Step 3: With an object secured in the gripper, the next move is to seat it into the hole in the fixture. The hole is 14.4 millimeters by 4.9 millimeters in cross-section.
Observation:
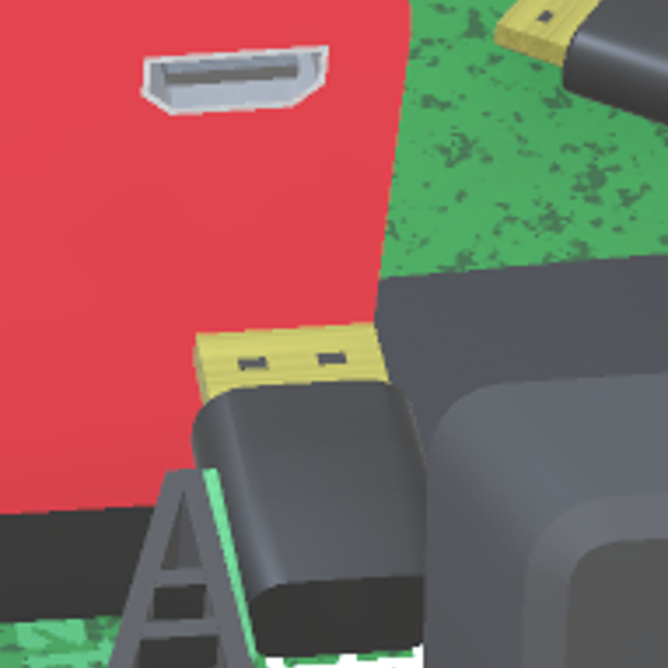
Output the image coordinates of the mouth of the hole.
[233, 81]
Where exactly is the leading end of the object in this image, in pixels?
[281, 349]
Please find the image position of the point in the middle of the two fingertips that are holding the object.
[321, 534]
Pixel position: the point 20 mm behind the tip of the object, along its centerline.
[321, 515]
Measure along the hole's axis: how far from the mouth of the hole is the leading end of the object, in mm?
33.8 mm
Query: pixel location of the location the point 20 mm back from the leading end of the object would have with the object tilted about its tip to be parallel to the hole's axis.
[320, 518]
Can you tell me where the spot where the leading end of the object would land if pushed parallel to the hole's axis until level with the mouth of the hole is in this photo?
[222, 92]
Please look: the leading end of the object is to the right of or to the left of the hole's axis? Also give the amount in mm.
1.1 mm left
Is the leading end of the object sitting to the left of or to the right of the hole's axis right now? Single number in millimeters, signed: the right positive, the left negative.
-1.1
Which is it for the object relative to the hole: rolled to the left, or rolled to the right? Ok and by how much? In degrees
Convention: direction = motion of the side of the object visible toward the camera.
0°
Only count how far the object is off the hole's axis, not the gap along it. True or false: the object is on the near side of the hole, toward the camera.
False
